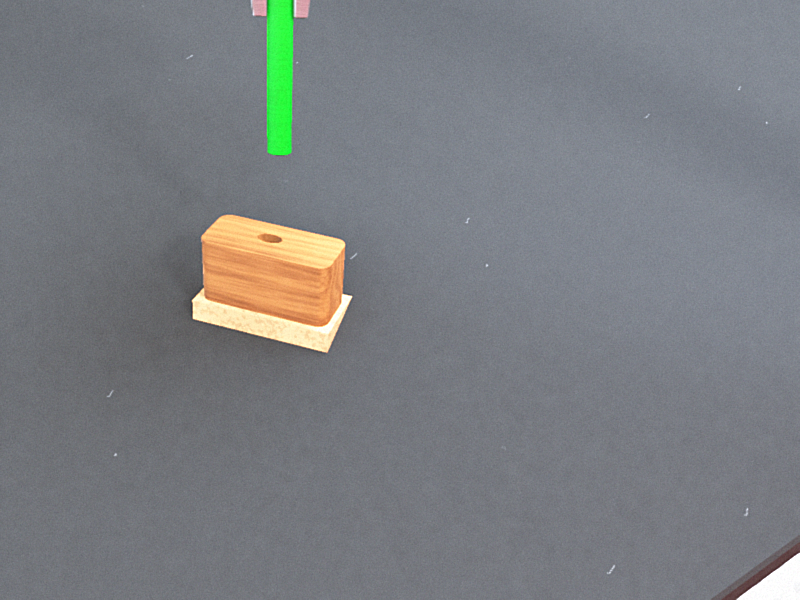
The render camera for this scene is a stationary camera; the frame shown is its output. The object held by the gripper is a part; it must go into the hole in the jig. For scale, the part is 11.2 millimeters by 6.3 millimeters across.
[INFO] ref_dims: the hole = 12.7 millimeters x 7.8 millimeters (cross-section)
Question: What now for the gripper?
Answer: Twist the part 23 degrees clockwise, as seen from its tail end. Move the part 4.3 mm left and 10.6 mm towards the camera. Then guide it straight in.
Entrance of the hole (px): x=269, y=238
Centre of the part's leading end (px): x=279, y=153
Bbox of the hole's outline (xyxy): [257, 233, 282, 243]
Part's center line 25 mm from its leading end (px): x=279, y=102
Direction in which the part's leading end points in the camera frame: [-0.08, 0.82, 0.56]
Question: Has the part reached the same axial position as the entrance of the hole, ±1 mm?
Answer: No
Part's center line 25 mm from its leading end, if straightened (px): x=279, y=102
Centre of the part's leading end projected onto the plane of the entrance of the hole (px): x=278, y=227
